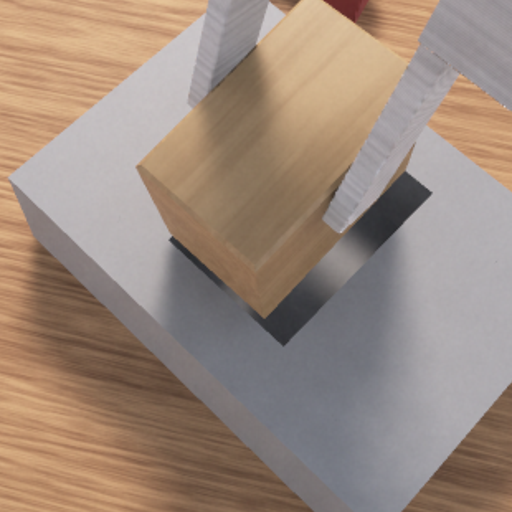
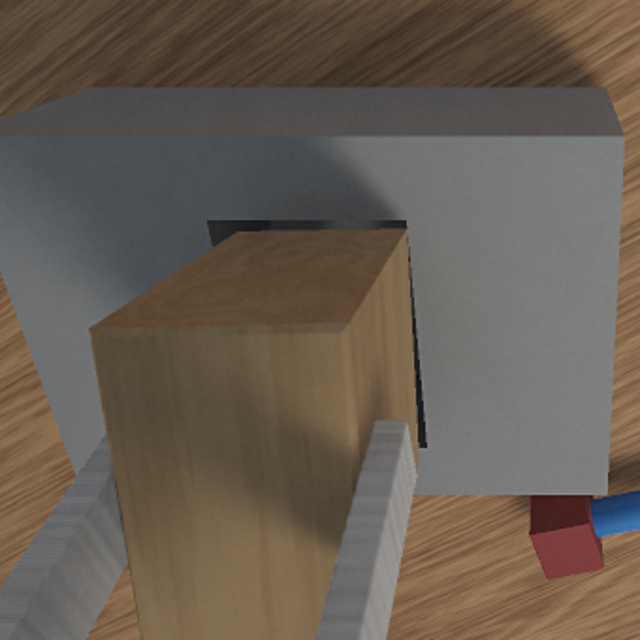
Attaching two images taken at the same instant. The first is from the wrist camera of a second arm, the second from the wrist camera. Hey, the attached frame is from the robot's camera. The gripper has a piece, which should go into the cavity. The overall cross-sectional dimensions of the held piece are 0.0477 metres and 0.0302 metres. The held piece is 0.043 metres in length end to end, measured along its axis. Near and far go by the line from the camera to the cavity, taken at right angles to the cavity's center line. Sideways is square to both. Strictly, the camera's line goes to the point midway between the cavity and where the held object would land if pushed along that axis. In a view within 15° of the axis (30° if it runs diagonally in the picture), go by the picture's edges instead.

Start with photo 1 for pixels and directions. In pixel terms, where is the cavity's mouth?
[302, 216]
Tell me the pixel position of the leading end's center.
[286, 203]
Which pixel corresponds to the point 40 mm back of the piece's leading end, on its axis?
[283, 129]
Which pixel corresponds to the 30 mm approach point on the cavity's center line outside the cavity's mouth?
[325, 155]
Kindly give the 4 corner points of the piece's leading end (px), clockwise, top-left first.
[307, 98], [400, 171], [264, 314], [175, 234]
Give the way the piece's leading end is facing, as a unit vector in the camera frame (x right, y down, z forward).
[0.14, 0.26, 0.95]
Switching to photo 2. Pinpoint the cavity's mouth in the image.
[325, 342]
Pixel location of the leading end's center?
[334, 349]
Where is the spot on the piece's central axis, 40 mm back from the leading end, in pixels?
[247, 492]
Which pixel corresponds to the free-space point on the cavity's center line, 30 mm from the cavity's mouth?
[264, 458]
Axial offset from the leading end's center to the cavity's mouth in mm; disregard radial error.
6 mm
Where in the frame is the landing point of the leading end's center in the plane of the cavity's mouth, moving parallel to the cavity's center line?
[343, 332]
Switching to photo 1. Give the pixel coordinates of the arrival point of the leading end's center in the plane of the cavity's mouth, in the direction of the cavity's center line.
[283, 213]
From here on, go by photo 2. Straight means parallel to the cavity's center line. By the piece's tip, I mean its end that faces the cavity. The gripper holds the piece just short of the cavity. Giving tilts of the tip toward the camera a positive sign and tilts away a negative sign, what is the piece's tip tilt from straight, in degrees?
-10°
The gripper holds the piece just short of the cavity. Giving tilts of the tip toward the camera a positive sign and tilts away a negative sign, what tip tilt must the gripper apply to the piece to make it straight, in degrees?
+10°
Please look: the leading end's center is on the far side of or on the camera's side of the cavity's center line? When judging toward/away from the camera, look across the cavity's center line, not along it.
Camera's side
